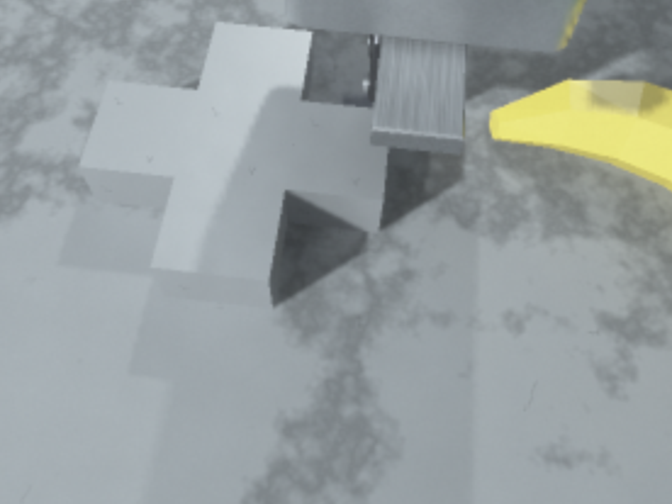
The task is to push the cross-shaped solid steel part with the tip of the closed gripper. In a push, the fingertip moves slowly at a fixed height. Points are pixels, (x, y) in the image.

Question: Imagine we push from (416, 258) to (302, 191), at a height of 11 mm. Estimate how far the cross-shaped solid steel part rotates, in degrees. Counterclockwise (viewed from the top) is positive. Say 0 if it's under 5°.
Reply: 7
